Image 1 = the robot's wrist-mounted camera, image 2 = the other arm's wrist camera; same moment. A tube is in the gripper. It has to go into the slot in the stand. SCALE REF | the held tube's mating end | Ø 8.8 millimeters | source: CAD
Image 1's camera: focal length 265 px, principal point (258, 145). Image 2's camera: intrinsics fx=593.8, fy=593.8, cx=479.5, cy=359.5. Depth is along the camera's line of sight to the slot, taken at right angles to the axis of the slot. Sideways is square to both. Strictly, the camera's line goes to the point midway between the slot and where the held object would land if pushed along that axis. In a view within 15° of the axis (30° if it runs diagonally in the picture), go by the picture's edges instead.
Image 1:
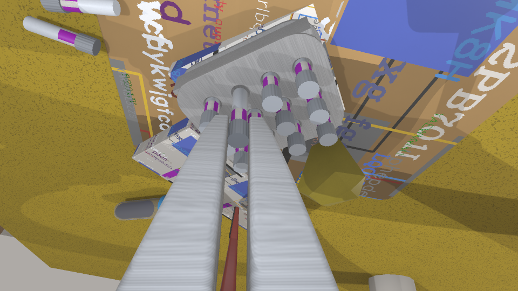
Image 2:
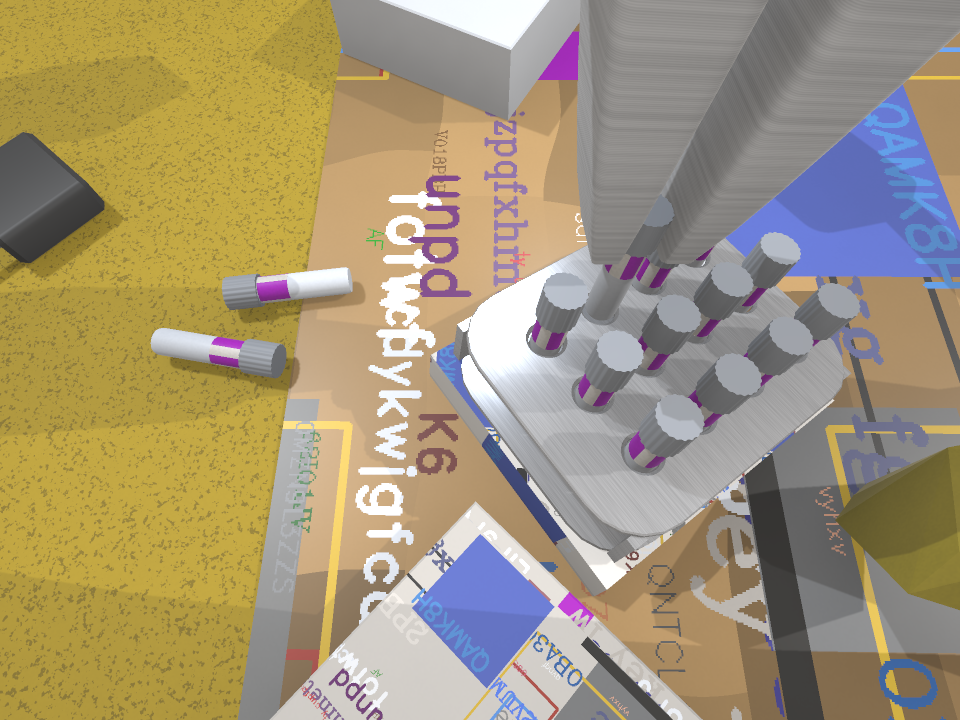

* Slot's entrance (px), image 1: (240, 92)
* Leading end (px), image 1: (240, 93)
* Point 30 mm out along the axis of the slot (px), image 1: (238, 126)
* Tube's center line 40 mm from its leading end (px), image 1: (238, 140)
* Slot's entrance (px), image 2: (599, 308)
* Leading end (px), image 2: (599, 308)
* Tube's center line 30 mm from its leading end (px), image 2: (635, 238)
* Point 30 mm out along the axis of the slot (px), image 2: (634, 238)
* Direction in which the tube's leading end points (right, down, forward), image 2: [-0.11, 0.48, 0.87]
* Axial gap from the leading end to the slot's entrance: 0.2 mm
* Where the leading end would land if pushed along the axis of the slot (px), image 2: (599, 309)
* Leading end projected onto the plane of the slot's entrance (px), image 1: (240, 93)
